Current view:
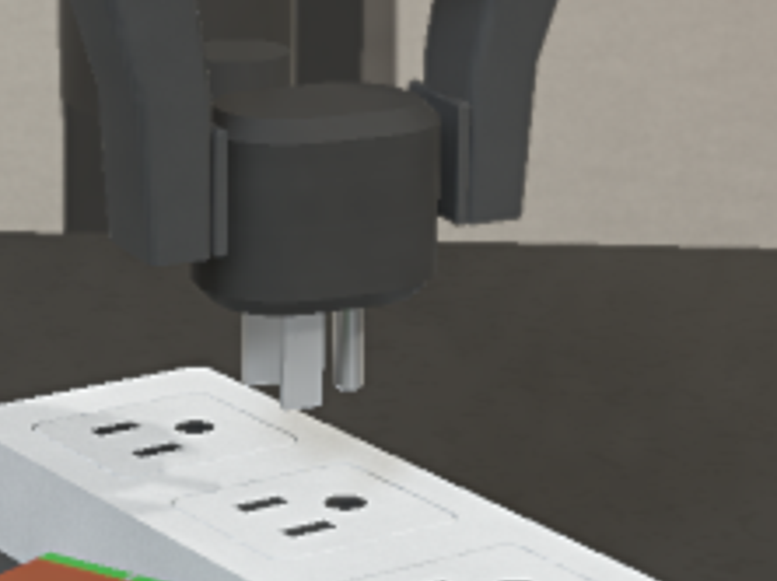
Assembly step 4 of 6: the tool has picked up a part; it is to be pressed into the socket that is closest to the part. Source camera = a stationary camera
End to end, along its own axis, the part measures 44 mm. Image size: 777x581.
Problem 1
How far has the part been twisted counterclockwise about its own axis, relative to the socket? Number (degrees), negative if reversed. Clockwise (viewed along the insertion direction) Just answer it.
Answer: -7
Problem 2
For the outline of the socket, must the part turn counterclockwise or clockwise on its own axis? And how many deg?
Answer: Counterclockwise, 7°
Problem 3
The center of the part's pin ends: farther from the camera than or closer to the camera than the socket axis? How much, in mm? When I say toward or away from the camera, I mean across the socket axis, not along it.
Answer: Closer, 1.2 mm
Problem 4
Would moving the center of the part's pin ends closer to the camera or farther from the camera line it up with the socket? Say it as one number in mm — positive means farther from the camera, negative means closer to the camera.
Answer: 1.2
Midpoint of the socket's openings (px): (313, 509)
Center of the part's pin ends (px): (312, 391)
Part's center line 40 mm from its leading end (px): (316, 129)
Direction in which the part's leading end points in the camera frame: [-0.01, 0.97, 0.23]
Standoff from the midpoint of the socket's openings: 19.0 mm
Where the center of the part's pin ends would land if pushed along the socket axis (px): (312, 512)
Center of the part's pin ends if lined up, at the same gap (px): (313, 389)
